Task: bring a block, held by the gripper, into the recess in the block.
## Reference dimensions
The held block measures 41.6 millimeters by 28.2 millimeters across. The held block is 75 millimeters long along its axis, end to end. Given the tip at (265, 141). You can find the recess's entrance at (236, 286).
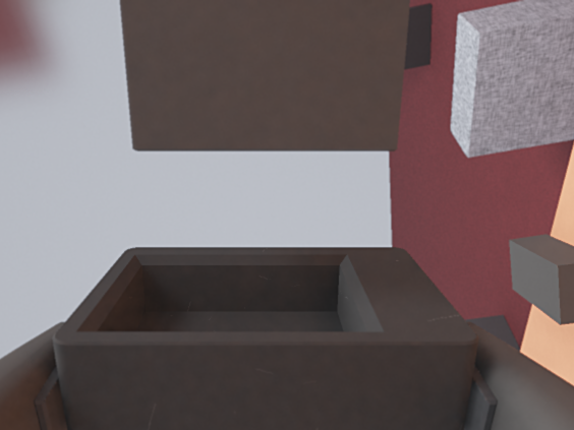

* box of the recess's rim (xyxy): [91, 257, 369, 326]
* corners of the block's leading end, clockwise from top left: (136, 151), (170, 133), (362, 134), (393, 151)
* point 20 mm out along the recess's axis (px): (234, 190)
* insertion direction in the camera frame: [0.00, 0.95, 0.32]
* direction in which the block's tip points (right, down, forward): [0.00, 0.95, 0.32]
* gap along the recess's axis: 29 mm
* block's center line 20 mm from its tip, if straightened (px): (265, 23)
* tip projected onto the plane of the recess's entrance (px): (265, 286)

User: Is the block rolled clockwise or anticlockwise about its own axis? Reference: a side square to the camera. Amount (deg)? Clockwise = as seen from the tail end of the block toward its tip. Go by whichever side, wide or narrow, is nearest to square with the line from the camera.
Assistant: clockwise, 1 deg

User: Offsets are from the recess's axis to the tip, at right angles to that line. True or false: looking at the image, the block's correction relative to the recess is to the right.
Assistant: False

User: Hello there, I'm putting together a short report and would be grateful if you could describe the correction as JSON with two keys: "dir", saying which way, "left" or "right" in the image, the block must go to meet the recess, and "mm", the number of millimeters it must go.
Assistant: {"dir": "left", "mm": 6}
